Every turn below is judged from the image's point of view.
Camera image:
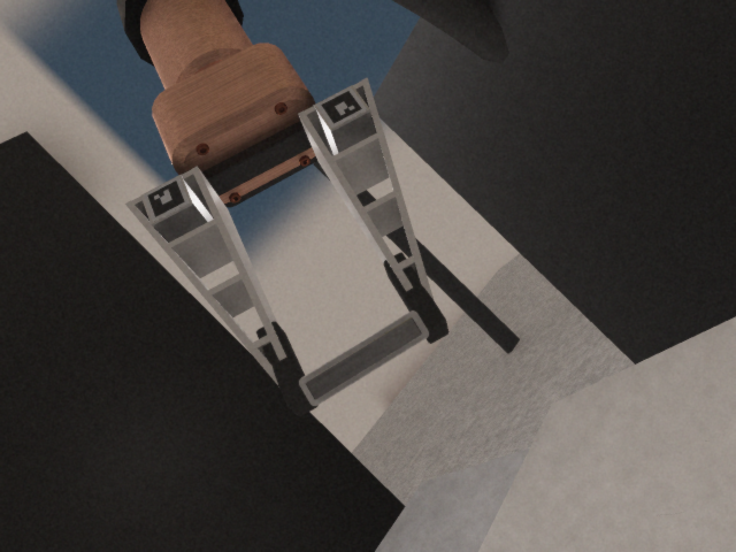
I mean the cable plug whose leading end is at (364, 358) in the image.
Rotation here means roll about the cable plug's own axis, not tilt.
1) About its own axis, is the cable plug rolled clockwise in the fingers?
No
